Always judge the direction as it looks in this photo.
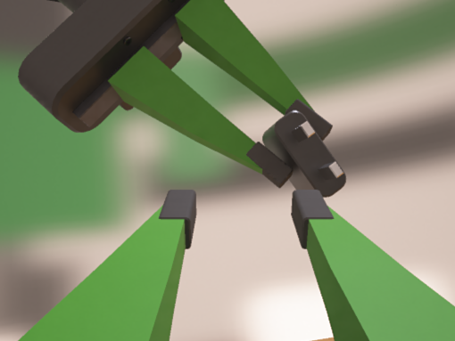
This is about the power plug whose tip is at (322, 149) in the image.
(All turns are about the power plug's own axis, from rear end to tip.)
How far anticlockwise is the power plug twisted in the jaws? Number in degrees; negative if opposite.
-11.7

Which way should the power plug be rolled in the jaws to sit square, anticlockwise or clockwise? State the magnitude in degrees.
11.7 degrees anticlockwise
